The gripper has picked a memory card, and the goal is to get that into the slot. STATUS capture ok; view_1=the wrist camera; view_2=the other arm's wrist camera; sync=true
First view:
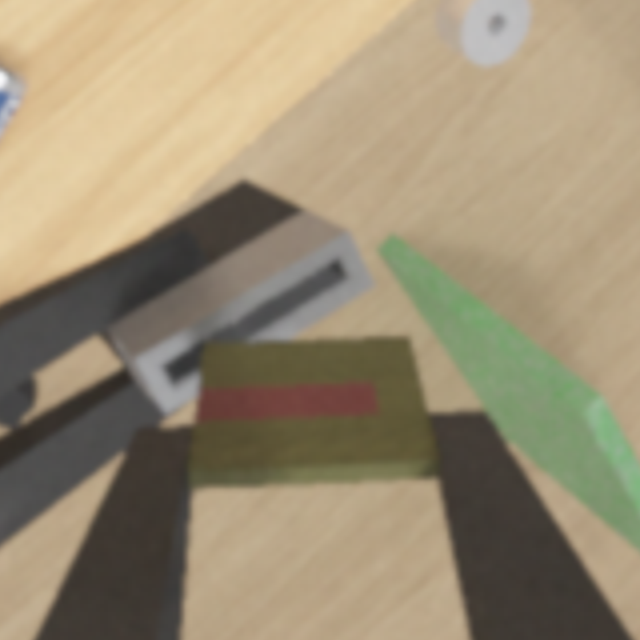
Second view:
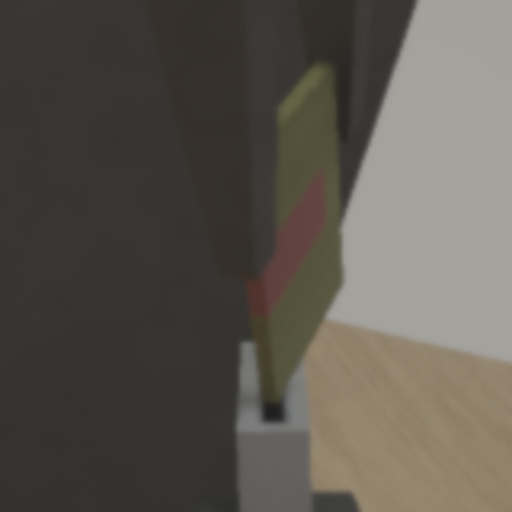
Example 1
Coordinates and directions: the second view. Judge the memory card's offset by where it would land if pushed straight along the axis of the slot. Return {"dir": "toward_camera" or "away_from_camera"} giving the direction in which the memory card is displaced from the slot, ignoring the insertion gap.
{"dir": "away_from_camera"}

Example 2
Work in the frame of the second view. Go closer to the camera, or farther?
Closer.

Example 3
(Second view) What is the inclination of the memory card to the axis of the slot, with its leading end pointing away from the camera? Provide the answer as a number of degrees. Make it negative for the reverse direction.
+21

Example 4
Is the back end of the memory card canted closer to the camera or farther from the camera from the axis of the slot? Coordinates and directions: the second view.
closer

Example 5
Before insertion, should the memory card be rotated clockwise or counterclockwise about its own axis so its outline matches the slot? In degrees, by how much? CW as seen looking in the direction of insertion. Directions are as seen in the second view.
counterclockwise, 23 deg

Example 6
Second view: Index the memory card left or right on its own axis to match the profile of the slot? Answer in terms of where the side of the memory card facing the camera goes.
right

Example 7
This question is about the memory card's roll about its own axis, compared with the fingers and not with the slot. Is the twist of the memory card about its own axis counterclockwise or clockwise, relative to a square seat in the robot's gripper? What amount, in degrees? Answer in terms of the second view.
clockwise, 1 deg

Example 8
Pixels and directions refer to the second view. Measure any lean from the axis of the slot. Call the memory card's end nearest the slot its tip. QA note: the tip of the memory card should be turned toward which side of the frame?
Left

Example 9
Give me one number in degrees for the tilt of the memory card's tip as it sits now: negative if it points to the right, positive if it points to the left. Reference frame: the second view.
-3°
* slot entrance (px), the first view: (258, 322)
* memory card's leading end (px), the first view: (307, 346)
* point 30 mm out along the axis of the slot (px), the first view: (361, 400)
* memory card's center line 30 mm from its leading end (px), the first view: (313, 466)
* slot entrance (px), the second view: (272, 382)
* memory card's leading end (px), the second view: (304, 339)
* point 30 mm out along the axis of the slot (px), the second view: (269, 136)
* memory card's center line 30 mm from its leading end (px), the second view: (288, 124)
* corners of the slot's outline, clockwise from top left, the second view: (261, 349), (282, 348), (286, 421), (260, 422)
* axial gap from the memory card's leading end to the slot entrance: 4 mm
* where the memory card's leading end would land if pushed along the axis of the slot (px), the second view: (305, 372)
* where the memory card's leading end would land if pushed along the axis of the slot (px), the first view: (293, 337)
